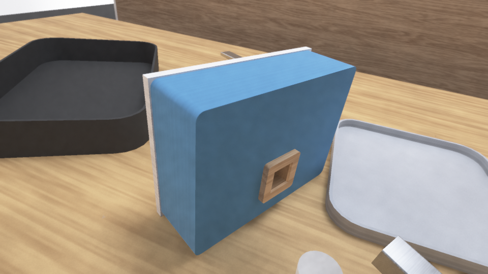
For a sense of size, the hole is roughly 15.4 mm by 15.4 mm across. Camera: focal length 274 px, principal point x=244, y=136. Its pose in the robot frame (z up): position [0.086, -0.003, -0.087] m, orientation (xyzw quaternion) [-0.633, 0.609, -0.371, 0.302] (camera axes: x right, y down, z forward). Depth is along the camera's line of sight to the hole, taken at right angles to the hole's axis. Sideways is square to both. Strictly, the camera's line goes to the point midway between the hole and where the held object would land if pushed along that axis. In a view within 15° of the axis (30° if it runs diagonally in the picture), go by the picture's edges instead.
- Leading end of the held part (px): x=384, y=249
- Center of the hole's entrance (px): x=281, y=177
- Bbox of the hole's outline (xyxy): [271, 164, 291, 191]
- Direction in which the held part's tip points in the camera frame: [-0.56, -0.58, 0.59]
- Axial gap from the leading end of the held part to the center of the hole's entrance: 68.1 mm
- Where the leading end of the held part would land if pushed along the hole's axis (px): x=285, y=177
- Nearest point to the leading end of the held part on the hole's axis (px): x=382, y=251
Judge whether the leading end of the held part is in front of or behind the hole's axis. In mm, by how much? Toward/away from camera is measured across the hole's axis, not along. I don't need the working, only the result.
Behind, 4.2 mm
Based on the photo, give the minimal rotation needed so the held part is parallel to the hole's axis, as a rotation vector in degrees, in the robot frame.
[-4, 5, 6]
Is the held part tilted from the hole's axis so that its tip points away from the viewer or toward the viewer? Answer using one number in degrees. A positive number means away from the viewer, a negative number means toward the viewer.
0
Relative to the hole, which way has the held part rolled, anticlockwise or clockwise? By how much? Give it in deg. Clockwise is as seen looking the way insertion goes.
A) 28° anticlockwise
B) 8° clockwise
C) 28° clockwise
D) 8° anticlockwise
D
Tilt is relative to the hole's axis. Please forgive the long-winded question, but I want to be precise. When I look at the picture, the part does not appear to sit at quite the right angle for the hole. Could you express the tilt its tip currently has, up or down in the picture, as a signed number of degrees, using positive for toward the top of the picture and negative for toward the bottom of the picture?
+9°
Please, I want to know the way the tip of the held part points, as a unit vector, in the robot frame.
[0.82, 0.56, 0.11]
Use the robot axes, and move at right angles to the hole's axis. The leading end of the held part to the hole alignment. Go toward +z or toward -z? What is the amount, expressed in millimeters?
+z, 1.8 mm
